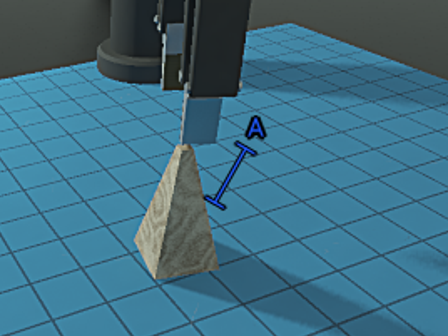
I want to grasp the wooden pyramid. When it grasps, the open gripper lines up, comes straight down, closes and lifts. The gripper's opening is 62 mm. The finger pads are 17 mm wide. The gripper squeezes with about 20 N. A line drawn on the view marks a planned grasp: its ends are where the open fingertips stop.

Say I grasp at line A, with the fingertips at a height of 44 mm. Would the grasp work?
No
